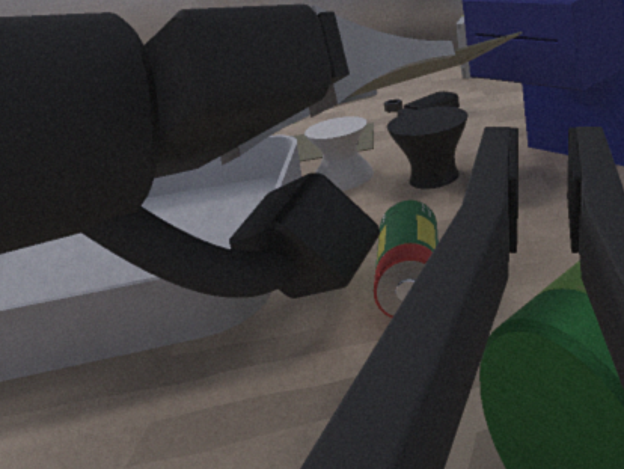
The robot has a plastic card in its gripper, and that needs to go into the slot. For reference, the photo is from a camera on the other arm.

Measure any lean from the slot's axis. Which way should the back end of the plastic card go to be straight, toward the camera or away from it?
Toward the camera, by 9.4°.

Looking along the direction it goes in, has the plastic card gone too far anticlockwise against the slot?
Yes

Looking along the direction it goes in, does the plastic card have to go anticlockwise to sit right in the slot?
No

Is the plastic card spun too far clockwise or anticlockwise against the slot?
anticlockwise

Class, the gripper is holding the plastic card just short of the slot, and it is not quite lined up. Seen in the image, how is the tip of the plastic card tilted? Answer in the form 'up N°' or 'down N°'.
down 4.1°

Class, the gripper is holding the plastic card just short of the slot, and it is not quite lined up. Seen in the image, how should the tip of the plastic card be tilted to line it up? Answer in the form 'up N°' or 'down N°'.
up 4.1°

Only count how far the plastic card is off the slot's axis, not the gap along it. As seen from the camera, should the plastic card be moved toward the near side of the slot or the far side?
near

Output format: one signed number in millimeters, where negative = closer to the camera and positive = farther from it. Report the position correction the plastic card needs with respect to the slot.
-4.7

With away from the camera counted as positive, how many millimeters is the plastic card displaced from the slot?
4.7 mm
